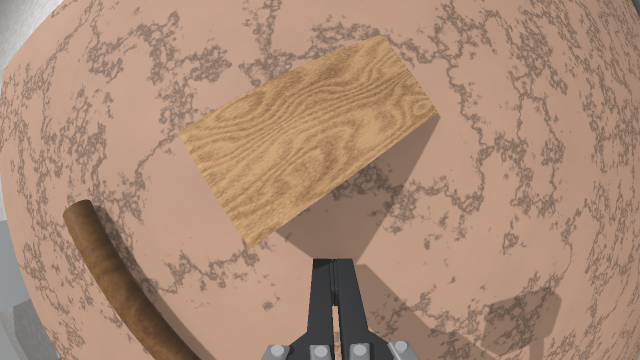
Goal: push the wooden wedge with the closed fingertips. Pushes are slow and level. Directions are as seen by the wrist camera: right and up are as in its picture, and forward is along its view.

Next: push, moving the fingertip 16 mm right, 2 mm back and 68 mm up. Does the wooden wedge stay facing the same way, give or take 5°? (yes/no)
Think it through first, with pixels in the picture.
The push goes from [332, 267] to [365, 135].
In the picture, it goes mostly up.
The center of mass is at [300, 137].
The push's line passes right of the center of mass.
Pushing up, right of the center of mass, turns it counterclockwise.
Answer: no

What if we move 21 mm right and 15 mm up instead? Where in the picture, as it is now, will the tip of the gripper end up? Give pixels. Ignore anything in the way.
[373, 239]

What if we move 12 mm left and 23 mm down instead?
[310, 306]

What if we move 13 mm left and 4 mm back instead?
[306, 270]
